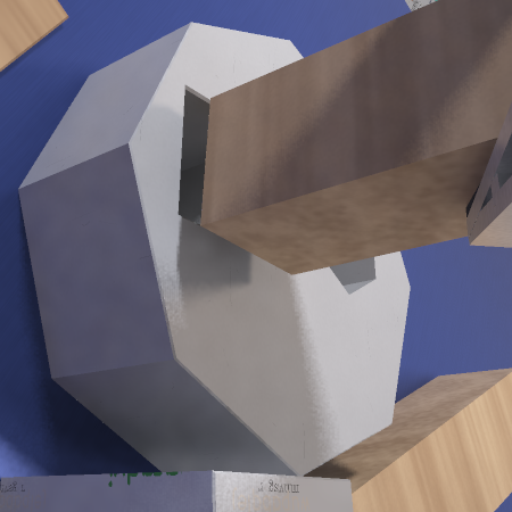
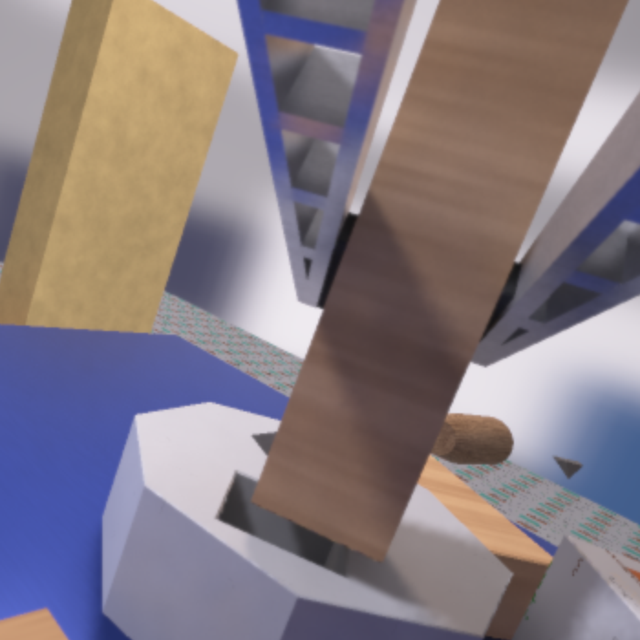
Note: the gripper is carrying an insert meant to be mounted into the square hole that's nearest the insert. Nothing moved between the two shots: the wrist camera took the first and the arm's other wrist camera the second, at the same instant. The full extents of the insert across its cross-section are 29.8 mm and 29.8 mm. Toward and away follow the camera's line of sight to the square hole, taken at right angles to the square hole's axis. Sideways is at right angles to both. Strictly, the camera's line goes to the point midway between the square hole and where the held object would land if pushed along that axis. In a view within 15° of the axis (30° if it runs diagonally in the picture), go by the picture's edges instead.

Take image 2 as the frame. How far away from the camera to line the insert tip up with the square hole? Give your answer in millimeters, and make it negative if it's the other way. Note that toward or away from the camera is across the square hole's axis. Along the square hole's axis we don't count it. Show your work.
Image 2: tip at (318, 506), square hole at (285, 517)
Image 1: tip at (249, 187), square hole at (229, 172)
Let g be the gap along the axis, d the offset away from image 2's camera, and s the offset to the right in image 2
s ≈ 6.2 mm
In image 2 it looks 5.8 mm out along the axis: 0.91 g + 0.42 d - 0.01 s = 5.8
In image 1 it looks 4.4 mm across the axis (down is positive): 0.62 d + 0.78 s = 4.4
Solving: g = 6.8 mm, d = -0.7 mm
Answer: 0.7

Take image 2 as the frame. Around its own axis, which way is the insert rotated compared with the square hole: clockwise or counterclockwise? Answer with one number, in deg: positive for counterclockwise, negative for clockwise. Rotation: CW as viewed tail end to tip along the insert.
-3

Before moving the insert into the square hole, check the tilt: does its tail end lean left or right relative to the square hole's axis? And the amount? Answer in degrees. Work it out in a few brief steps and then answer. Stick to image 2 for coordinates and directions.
Tip at (318, 506)
50 mm back along its center line: (396, 314)
If it were straight, that would be at (396, 314)
The difference has a component of 0.0 px right
At about 4.73 px/mm, that's 0.0 / 4.73 = 0.0 mm
Its tail end leans asin(0.0 / 50) = 0° that way
Answer: 0 degrees

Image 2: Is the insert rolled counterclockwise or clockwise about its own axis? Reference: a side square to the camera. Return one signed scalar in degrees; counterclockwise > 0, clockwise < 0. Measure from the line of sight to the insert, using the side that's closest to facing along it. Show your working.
Across its tip, its midline runs from (263, 481) to (377, 532)
Square to the camera, that would run from (264, 479) to (377, 534)
So it's rolled about 4° counterclockwise
Answer: 4

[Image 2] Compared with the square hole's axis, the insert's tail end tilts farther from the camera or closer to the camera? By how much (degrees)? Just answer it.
0 degrees
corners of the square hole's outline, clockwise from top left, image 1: (186, 87), (270, 138), (271, 256), (180, 213)
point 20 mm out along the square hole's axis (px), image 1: (302, 147)
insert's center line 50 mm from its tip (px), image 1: (473, 116)
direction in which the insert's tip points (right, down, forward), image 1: [-0.71, 0.30, 0.63]
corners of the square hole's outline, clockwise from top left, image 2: (237, 470), (344, 516), (346, 576), (217, 518)
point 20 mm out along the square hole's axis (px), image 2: (313, 446)
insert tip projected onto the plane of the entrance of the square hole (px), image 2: (309, 530)
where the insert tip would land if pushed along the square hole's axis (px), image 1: (224, 195)
